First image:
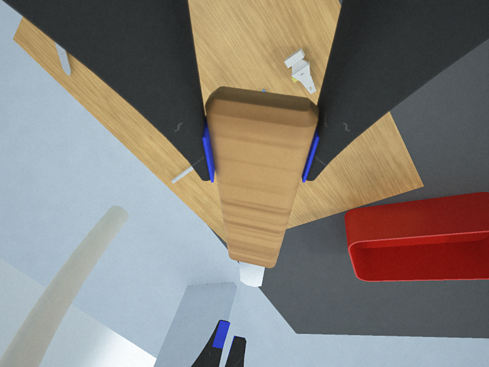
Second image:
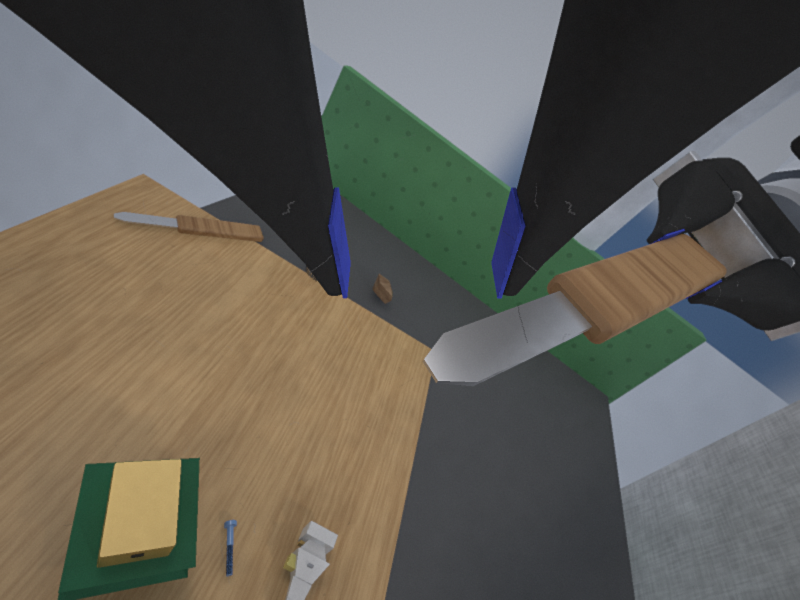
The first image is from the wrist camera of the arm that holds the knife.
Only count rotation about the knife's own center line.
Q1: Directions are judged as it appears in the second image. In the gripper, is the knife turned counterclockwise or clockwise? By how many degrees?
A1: Counterclockwise, 13 degrees
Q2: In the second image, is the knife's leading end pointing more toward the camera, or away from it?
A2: Toward
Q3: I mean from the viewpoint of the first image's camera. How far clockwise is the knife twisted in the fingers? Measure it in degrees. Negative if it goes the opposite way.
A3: +13
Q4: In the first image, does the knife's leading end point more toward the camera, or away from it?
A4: Away
